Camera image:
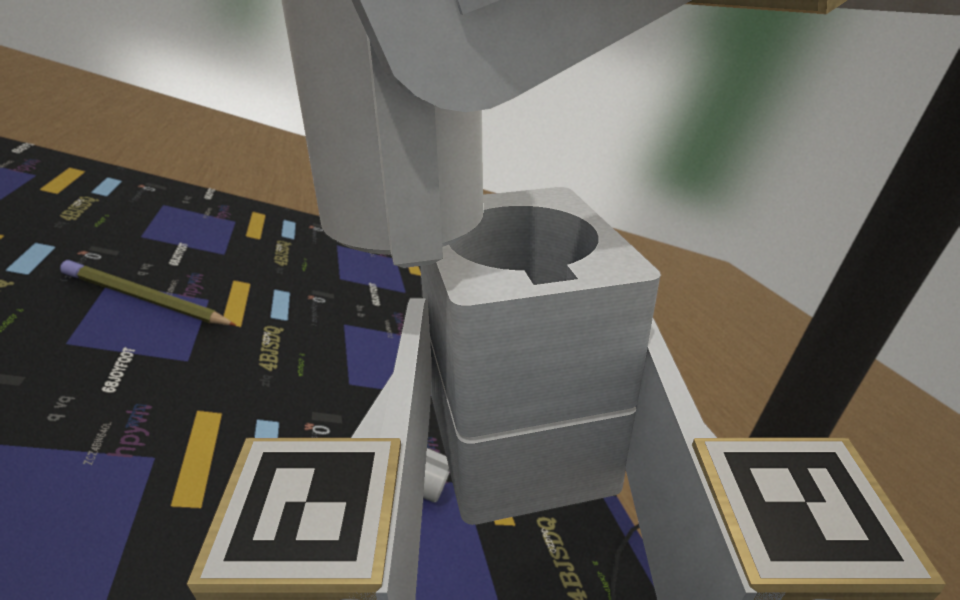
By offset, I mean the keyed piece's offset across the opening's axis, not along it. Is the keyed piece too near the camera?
Yes

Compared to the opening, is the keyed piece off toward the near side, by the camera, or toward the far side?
Toward the near side, 3.5 mm.

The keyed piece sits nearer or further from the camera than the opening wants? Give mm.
Nearer, 3.5 mm.

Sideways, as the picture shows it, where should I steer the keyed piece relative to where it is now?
Further right

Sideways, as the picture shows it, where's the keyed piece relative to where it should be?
Too far left
